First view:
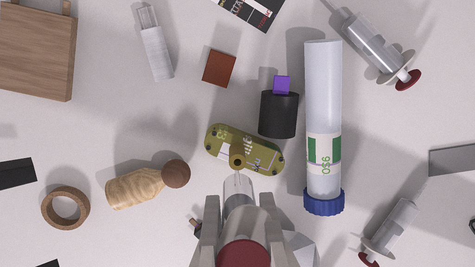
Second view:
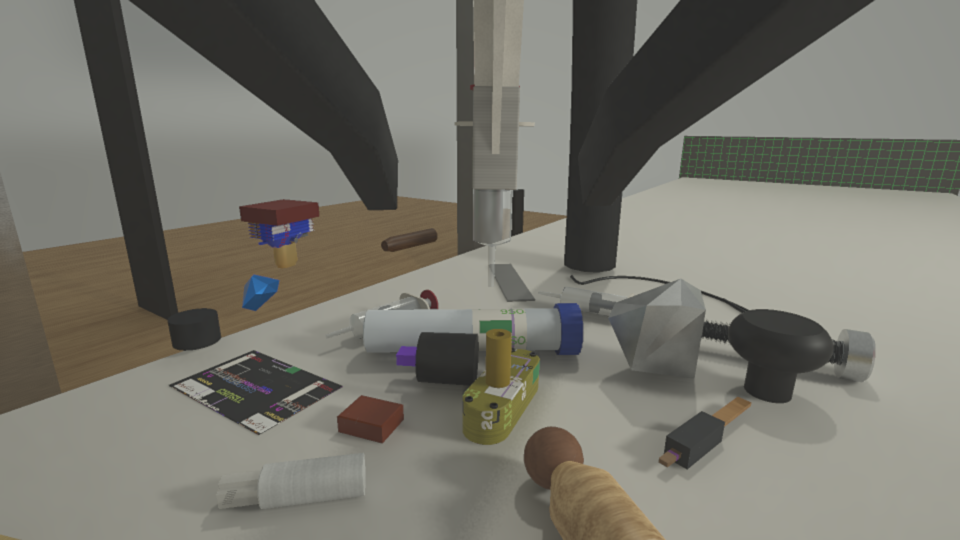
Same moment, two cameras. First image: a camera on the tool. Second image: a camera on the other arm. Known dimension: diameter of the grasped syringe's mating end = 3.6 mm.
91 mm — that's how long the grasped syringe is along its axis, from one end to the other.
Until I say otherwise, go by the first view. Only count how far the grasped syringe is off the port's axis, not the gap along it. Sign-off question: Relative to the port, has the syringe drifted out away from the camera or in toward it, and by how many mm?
In toward the camera, 4.4 mm
